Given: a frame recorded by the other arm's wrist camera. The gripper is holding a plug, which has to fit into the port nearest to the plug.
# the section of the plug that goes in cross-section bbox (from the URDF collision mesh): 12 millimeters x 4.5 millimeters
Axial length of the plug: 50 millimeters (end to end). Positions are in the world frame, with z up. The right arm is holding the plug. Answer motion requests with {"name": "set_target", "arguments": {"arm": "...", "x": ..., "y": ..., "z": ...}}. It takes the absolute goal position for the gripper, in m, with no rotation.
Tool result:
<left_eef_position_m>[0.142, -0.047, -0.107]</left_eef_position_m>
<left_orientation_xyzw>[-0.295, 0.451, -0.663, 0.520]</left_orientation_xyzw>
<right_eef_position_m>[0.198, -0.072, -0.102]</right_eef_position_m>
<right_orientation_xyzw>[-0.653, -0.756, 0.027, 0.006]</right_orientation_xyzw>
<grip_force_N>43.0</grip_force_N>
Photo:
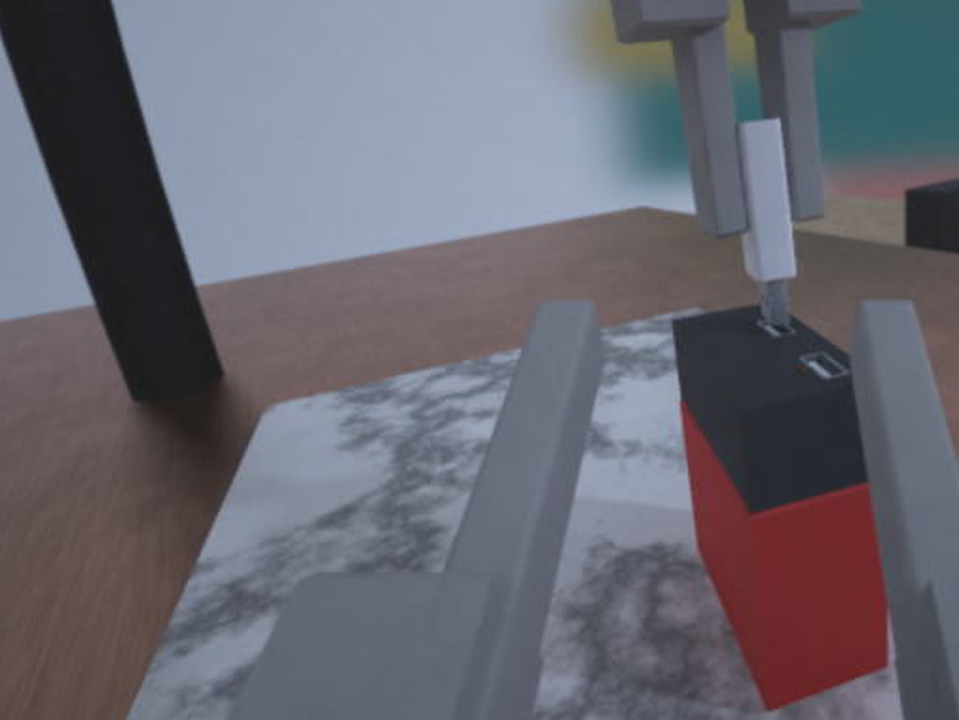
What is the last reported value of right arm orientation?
[-0.653, -0.756, 0.027, 0.006]
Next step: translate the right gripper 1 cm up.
{"name": "set_target", "arguments": {"arm": "right", "x": 0.198, "y": -0.072, "z": -0.092}}
